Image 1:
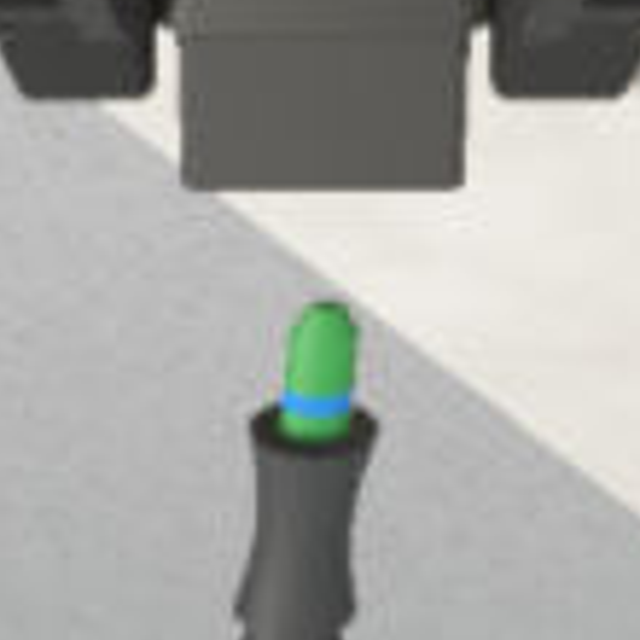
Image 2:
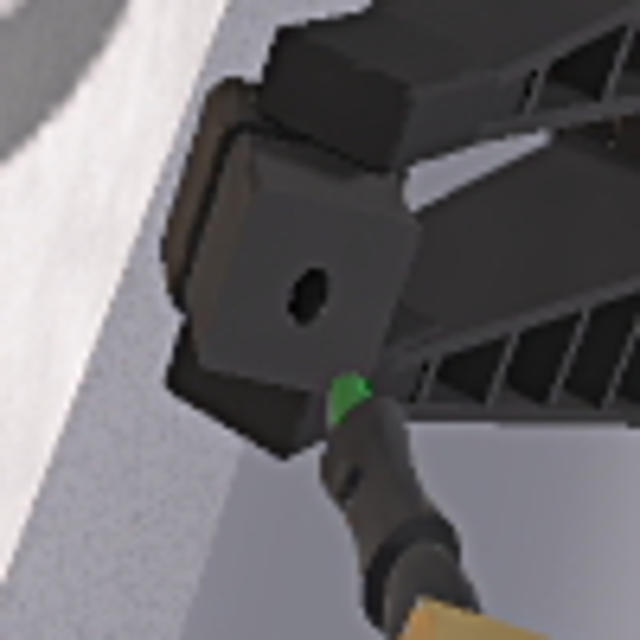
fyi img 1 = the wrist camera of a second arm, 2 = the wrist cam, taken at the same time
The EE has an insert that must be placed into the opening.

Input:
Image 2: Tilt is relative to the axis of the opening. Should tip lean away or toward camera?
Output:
toward
